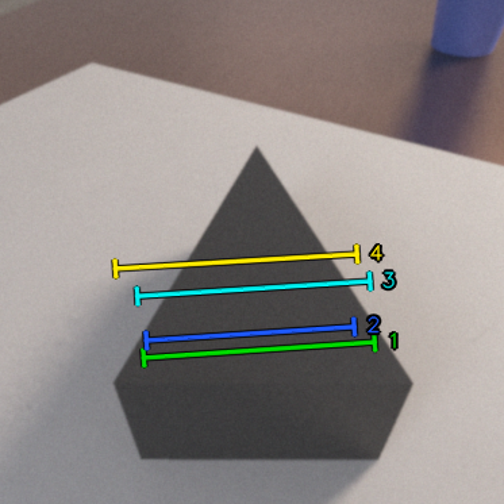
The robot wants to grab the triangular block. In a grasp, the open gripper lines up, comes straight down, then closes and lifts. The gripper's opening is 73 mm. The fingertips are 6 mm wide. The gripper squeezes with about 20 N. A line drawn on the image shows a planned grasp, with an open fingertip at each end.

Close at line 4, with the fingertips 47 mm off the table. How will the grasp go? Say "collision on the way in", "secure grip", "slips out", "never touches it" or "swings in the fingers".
never touches it
